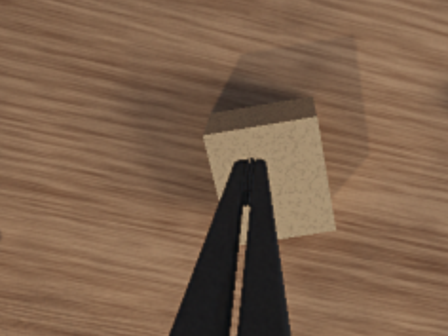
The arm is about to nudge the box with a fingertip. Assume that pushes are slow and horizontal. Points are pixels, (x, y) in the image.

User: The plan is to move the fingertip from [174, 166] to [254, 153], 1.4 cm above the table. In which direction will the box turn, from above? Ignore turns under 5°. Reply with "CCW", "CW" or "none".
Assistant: CW
